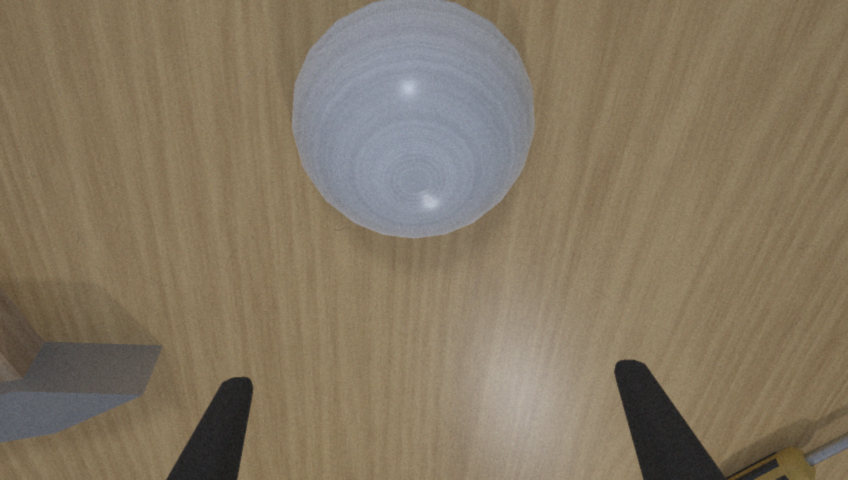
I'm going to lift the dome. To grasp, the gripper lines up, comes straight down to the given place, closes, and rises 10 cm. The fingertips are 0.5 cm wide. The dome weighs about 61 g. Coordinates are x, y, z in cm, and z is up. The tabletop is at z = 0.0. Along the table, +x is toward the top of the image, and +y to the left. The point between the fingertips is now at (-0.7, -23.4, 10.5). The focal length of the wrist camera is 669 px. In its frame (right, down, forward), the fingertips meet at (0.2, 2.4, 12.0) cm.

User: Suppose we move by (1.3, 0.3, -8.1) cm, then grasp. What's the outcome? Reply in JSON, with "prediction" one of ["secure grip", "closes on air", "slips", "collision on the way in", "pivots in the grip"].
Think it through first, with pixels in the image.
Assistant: Open fingertips: (287, 113) and (533, 101)
Their height above the table: 2.4 cm
Way in: clear.
The fingers overlap it by 1.1 cm from their tips.
They meet a corner or a slope.
That's too steep for friction to hold.
Answer: {"prediction": "slips"}
